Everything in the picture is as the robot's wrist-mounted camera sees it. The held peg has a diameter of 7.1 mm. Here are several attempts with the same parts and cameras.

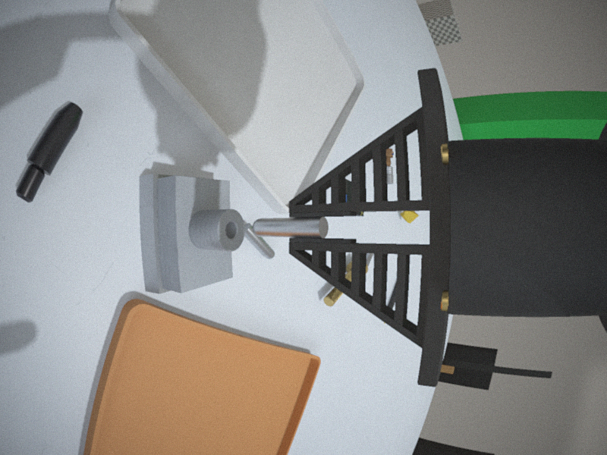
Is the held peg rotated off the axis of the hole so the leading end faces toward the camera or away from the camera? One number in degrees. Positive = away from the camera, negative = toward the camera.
5
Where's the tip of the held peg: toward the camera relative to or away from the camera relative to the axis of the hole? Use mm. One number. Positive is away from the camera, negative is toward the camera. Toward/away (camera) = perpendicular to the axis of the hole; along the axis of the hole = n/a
-4.0
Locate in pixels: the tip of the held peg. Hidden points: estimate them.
(254, 227)
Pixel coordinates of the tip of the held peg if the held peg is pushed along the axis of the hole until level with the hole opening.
(225, 227)

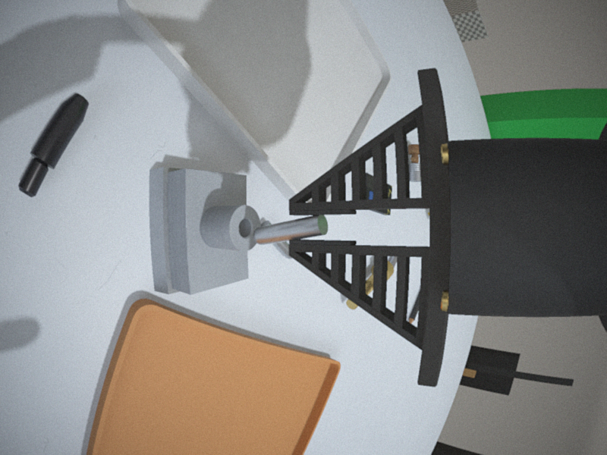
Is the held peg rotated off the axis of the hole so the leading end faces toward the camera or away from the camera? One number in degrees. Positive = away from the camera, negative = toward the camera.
1
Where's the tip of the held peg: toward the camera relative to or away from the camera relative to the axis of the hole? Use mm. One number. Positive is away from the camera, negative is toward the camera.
1.0
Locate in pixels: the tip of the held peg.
(255, 237)
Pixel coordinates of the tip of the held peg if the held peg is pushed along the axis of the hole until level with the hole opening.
(247, 236)

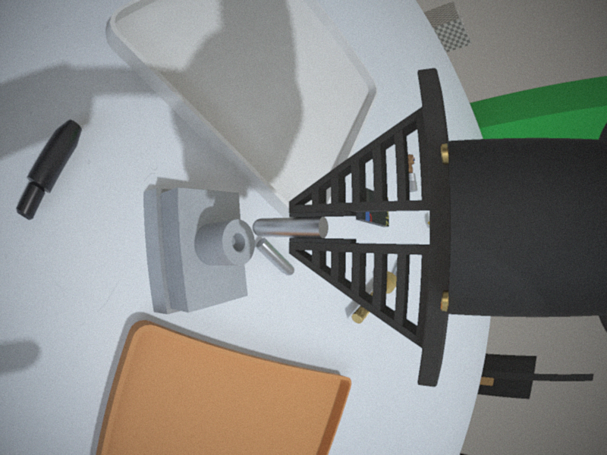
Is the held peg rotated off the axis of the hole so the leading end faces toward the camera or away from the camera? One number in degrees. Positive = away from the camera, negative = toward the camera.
0
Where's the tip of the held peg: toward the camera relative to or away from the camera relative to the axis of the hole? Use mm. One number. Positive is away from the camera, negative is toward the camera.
2.5
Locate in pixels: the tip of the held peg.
(254, 227)
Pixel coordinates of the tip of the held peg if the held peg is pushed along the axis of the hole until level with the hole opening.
(242, 228)

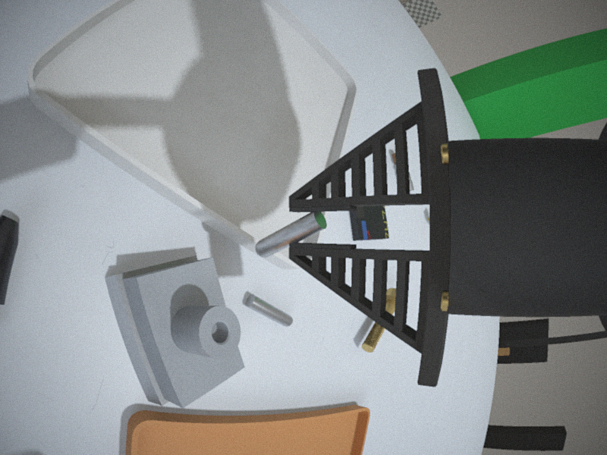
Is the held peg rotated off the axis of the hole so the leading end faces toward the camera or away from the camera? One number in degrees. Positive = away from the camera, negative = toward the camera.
2
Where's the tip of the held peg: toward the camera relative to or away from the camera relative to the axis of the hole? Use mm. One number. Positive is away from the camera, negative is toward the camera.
20.0
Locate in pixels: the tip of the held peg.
(258, 251)
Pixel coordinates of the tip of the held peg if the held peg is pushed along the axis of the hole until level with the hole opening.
(253, 252)

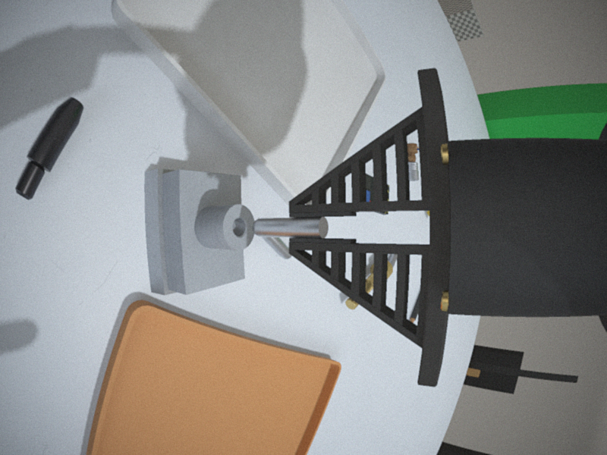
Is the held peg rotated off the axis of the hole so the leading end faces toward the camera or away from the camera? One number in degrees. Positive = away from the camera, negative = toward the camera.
0
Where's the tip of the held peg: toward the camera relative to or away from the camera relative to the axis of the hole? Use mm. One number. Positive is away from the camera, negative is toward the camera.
2.1
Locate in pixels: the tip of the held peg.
(254, 227)
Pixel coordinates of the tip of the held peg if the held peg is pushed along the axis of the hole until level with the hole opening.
(243, 227)

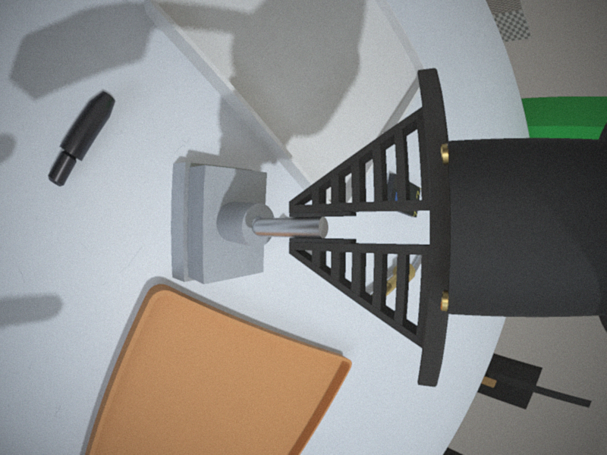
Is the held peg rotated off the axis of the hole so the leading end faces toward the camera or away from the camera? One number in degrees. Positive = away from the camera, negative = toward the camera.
-7
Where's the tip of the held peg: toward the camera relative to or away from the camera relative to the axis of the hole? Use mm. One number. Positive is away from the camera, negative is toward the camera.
-5.5
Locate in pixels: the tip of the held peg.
(254, 227)
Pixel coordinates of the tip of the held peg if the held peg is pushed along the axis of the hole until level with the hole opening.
(248, 226)

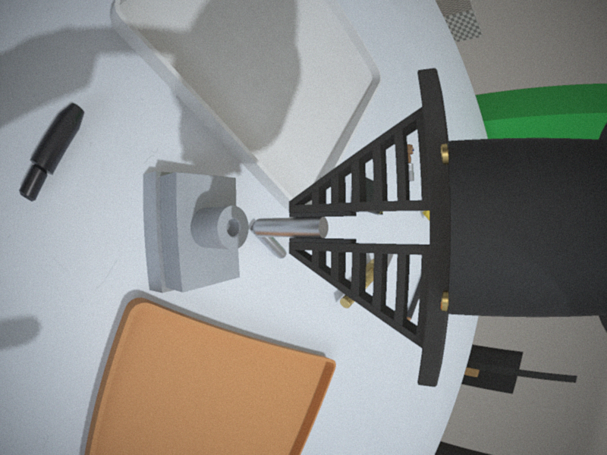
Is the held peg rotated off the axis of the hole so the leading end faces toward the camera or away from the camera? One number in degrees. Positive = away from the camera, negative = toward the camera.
0
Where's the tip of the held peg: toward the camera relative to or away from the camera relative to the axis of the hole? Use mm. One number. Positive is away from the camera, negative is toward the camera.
0.0
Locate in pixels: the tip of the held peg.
(254, 227)
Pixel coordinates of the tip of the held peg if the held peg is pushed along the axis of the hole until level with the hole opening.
(233, 227)

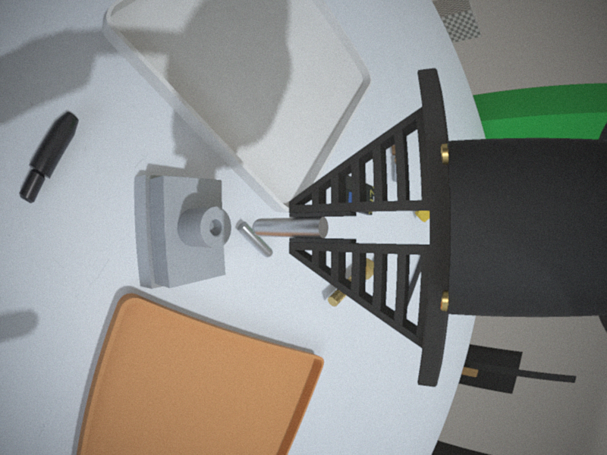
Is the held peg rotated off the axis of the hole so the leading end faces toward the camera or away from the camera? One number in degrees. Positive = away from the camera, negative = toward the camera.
0
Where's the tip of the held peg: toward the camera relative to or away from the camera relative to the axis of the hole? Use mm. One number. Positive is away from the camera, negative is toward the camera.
0.0
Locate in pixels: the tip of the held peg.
(254, 227)
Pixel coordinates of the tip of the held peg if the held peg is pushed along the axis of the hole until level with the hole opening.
(216, 227)
